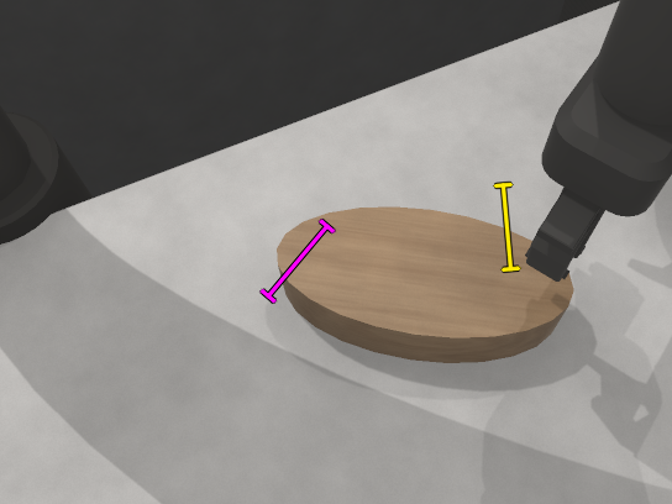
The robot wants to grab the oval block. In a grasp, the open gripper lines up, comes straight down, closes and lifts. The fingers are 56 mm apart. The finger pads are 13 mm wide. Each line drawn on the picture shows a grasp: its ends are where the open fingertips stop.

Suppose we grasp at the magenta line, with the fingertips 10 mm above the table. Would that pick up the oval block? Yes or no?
No
